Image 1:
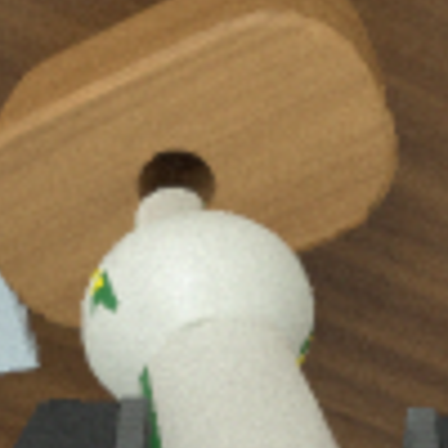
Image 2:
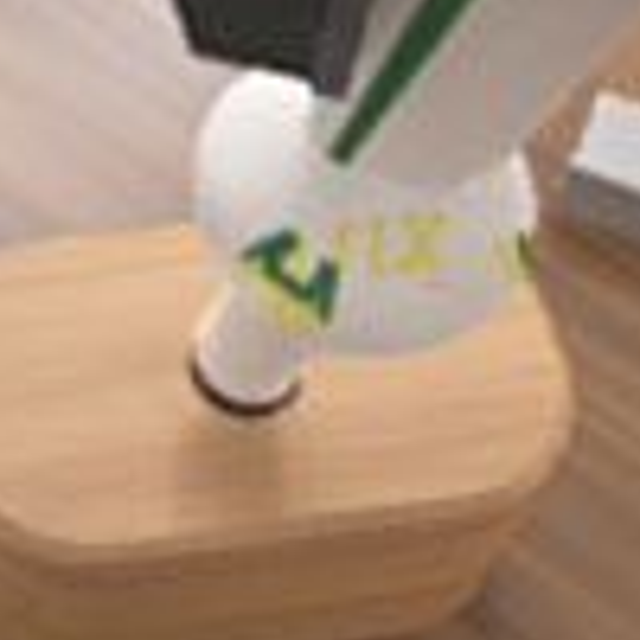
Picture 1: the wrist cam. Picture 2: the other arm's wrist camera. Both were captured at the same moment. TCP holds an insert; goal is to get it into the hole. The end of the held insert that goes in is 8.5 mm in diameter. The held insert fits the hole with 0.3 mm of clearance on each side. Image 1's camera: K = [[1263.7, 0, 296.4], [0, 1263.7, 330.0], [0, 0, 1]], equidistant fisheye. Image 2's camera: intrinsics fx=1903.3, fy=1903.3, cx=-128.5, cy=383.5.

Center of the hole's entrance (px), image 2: (245, 367)
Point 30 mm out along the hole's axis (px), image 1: (155, 313)
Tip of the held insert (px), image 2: (244, 357)
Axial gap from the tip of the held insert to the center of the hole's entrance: 5 mm
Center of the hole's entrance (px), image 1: (176, 185)
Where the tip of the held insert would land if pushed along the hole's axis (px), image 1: (173, 202)
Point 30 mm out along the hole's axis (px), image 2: (316, 136)
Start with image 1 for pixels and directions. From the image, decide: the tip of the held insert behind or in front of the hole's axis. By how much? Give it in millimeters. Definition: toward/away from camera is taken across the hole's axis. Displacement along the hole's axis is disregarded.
Behind, 2 mm
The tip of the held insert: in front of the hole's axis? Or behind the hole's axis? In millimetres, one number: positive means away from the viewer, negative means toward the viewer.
2
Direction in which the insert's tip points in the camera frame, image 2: [-0.17, 0.45, 0.88]
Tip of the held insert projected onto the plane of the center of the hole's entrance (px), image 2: (235, 388)
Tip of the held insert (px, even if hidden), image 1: (171, 219)
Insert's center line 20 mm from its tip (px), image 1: (194, 304)
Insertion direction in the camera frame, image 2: [0.01, 0.51, 0.86]
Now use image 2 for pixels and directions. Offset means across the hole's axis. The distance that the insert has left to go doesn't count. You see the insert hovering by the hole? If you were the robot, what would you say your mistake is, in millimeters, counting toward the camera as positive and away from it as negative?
+2 mm
